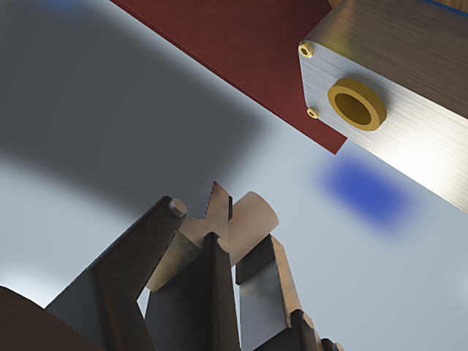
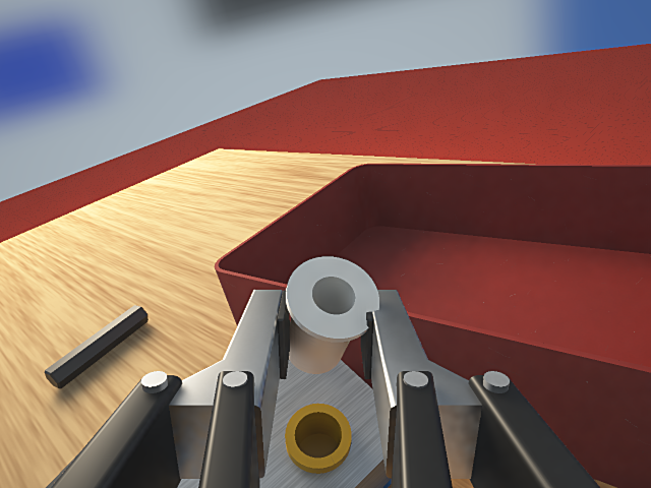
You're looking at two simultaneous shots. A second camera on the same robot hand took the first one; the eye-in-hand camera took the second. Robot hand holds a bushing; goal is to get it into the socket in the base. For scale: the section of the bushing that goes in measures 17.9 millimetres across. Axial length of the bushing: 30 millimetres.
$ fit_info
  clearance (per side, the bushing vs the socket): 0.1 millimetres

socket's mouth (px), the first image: (352, 109)
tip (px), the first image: (262, 208)
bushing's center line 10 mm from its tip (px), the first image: (244, 224)
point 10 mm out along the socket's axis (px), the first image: (336, 126)
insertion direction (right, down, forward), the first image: [0.68, -0.73, 0.09]
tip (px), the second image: (314, 345)
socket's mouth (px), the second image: (318, 434)
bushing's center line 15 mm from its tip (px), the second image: (323, 322)
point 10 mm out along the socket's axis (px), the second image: (317, 421)
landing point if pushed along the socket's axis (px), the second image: (316, 432)
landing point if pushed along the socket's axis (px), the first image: (352, 110)
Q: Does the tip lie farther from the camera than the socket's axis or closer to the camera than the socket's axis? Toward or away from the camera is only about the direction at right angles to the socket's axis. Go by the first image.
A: farther
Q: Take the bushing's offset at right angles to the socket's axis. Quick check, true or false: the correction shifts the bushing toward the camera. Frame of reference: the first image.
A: True
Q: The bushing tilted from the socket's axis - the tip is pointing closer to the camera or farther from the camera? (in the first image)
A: farther
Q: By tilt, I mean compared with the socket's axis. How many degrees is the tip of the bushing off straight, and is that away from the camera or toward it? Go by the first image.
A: 13.7°, away from the camera
